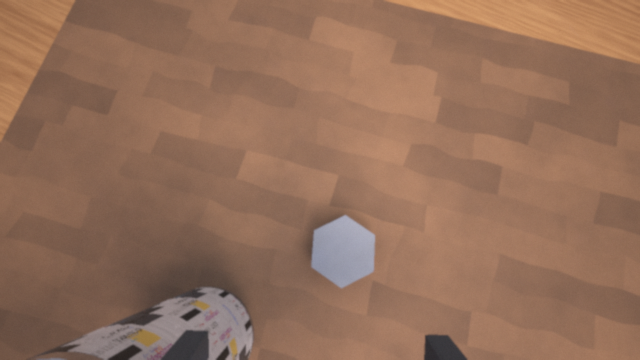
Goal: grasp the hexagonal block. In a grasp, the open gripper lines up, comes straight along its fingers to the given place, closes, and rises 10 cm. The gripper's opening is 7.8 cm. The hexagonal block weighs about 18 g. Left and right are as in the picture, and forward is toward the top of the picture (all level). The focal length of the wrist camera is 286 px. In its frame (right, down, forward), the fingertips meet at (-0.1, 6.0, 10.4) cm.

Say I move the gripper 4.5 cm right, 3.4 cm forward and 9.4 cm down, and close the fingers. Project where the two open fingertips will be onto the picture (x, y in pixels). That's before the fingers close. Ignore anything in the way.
(326, 241) and (436, 243)

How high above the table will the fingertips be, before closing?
0.7 cm

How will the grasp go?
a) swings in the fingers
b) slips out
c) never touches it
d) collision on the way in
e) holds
d

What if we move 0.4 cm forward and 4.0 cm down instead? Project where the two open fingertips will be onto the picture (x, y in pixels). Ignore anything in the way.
(239, 306) and (395, 309)
